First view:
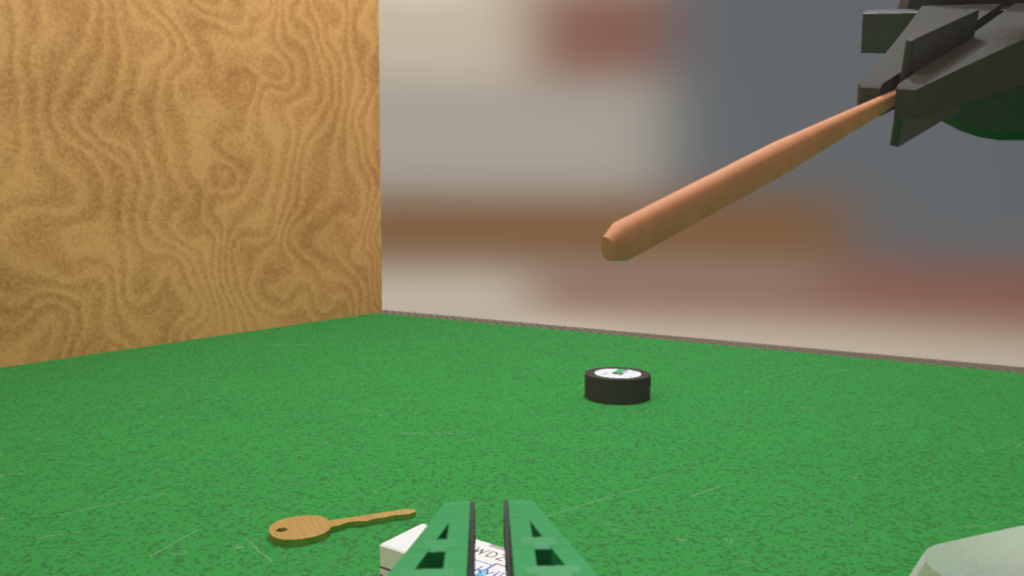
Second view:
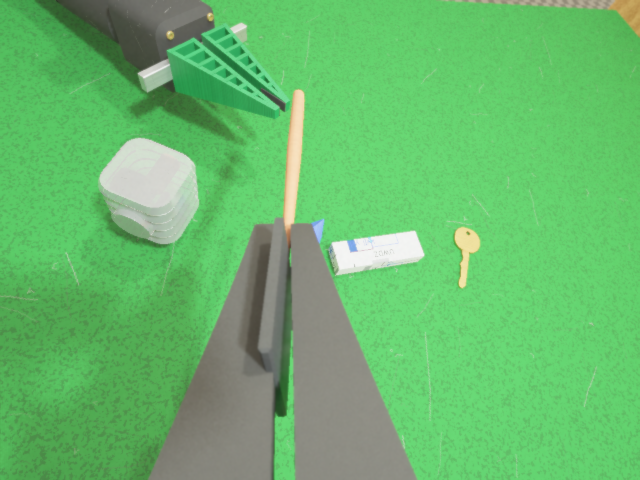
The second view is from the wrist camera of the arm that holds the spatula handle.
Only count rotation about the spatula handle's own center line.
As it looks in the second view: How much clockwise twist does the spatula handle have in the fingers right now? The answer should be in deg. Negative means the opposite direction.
-5
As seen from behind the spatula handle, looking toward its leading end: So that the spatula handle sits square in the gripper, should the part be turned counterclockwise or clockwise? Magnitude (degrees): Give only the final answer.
clockwise, 5°
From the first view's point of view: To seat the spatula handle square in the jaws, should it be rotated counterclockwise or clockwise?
counterclockwise
